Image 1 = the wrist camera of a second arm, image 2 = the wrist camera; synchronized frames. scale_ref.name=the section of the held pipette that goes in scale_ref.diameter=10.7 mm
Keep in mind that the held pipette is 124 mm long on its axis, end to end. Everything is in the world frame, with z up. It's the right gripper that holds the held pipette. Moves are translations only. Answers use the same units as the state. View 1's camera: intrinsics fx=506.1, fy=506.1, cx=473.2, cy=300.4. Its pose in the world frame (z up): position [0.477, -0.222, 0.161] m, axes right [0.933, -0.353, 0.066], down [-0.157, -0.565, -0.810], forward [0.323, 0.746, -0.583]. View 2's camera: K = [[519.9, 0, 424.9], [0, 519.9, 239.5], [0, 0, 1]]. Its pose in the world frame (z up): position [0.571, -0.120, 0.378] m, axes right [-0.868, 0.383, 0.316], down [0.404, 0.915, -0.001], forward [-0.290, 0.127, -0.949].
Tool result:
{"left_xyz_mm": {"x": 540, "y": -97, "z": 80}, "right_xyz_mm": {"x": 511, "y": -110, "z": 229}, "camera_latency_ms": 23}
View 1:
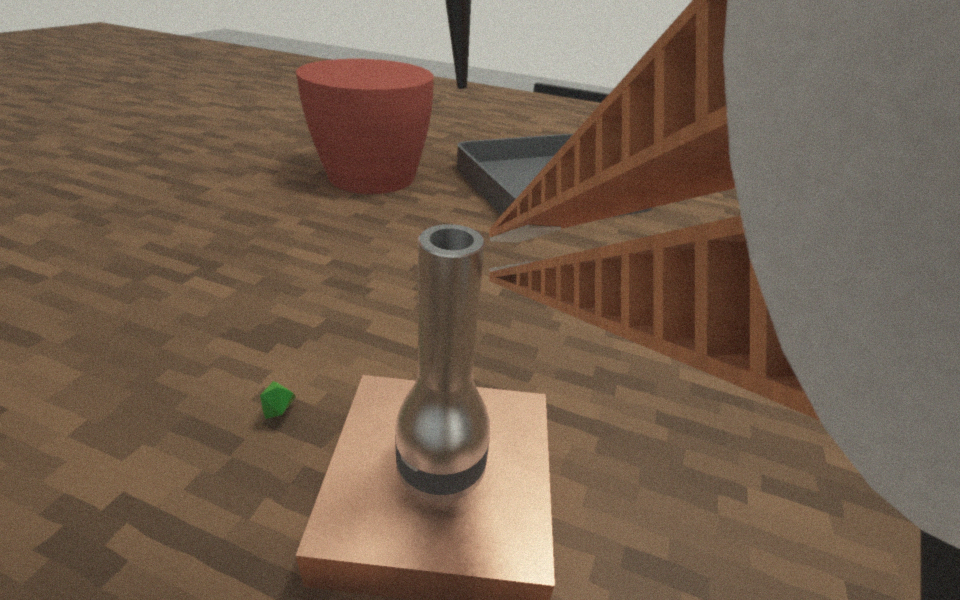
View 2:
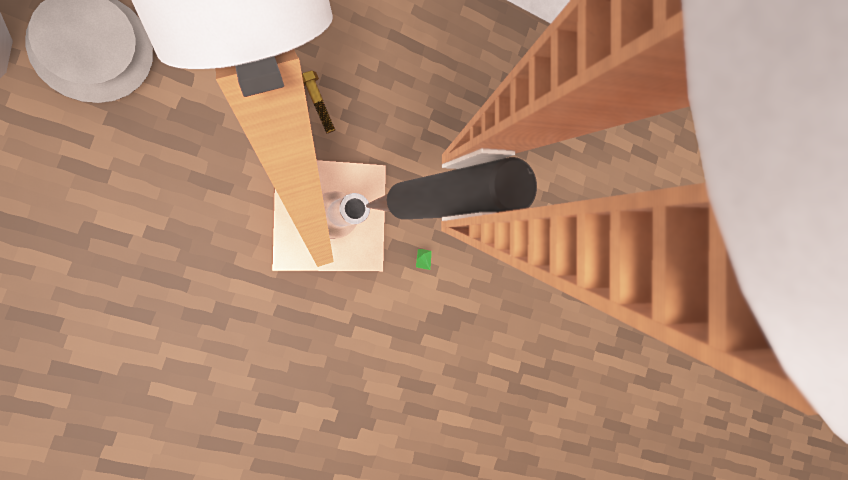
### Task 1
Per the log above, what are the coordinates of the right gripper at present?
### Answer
{"x": 511, "y": -110, "z": 229}
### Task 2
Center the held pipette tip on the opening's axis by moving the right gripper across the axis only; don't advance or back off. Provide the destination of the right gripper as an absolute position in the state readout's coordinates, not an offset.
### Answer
{"x": 510, "y": -110, "z": 229}
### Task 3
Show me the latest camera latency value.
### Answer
23 ms
